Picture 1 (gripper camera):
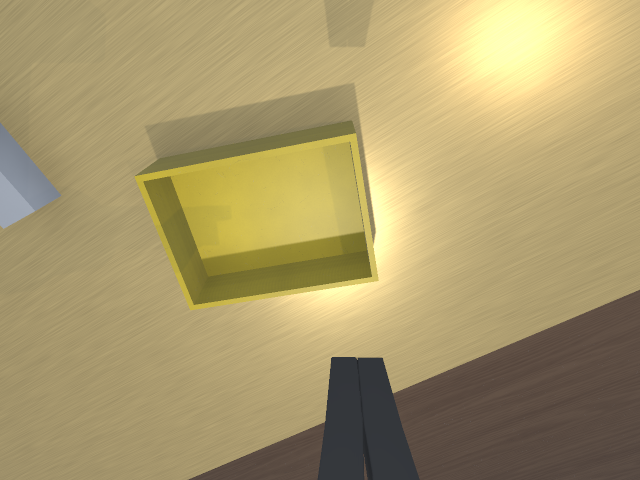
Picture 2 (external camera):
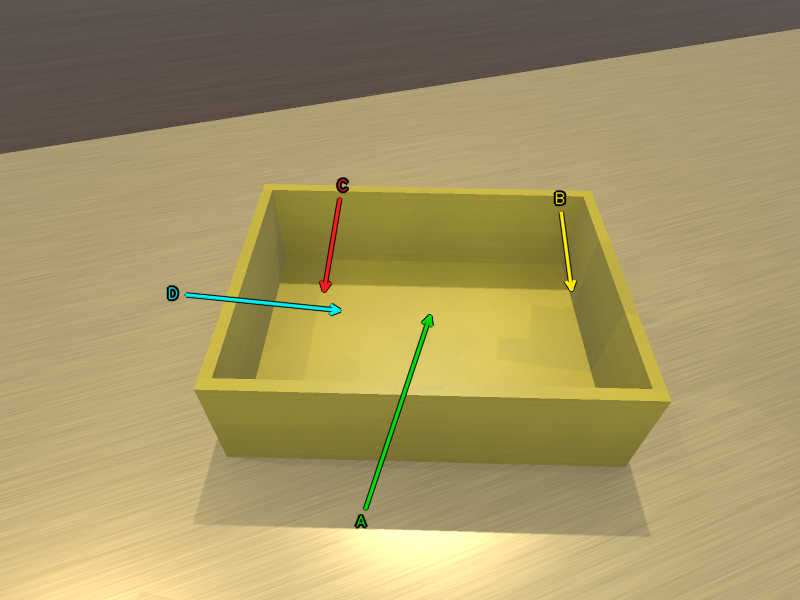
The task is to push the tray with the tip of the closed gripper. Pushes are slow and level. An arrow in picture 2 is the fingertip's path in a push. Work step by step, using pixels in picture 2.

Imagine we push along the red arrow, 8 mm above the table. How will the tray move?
Center of mass: (425, 321)
Path: (339, 199) to (324, 290)
Looking along the push, its line passes 42 mm right of the center of mass.
Pushing on the right turns it counterclockwise.
Answer: It slides, and turns counterclockwise by about 15° (seen from above).
